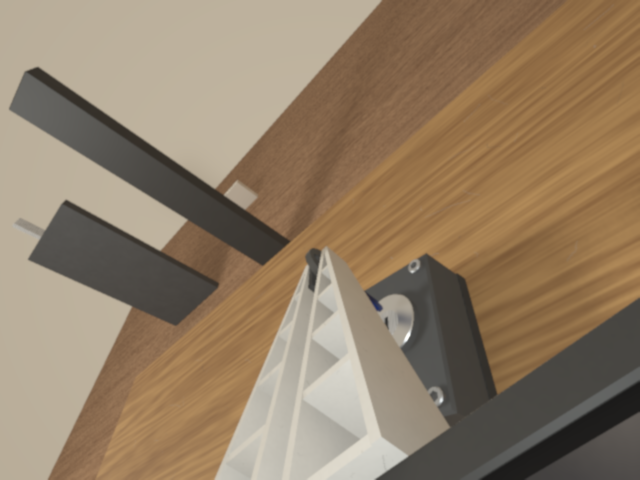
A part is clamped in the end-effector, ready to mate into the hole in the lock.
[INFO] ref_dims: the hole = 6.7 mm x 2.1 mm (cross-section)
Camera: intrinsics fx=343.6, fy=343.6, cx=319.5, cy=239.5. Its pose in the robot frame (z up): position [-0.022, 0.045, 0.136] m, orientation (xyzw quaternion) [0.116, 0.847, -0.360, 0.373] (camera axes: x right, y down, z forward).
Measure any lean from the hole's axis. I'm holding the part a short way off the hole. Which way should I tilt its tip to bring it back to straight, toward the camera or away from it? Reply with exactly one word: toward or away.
away

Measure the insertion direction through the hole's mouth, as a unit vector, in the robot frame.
[-0.10, 0.00, -1.00]

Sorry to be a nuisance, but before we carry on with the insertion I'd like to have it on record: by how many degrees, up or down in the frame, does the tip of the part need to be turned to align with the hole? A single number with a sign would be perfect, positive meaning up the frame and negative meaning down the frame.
+6°

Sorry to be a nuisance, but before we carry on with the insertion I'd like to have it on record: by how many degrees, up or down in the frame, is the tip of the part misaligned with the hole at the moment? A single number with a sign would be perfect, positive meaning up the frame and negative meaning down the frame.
-6°

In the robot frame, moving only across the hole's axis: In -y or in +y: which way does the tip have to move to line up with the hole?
+y

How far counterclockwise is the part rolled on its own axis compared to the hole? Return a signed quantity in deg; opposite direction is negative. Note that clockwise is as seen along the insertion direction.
+21

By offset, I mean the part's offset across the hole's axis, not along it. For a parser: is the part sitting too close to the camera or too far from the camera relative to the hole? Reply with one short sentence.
It is too far from the camera.

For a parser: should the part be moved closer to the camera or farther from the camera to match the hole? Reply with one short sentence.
It should be moved closer to the camera.

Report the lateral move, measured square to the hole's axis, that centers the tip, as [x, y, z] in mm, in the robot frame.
[1.3, 4.8, -0.1]

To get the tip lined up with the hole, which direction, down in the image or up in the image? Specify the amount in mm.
4.4 mm down

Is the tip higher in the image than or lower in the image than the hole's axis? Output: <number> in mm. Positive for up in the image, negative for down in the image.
+4.4
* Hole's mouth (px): (386, 324)
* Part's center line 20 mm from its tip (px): (346, 283)
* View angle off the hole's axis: 50°
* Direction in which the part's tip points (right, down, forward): [0.75, 0.58, 0.31]
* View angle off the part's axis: 57°
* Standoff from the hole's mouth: 4.2 mm
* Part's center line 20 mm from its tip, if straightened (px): (345, 289)
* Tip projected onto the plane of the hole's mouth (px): (388, 313)
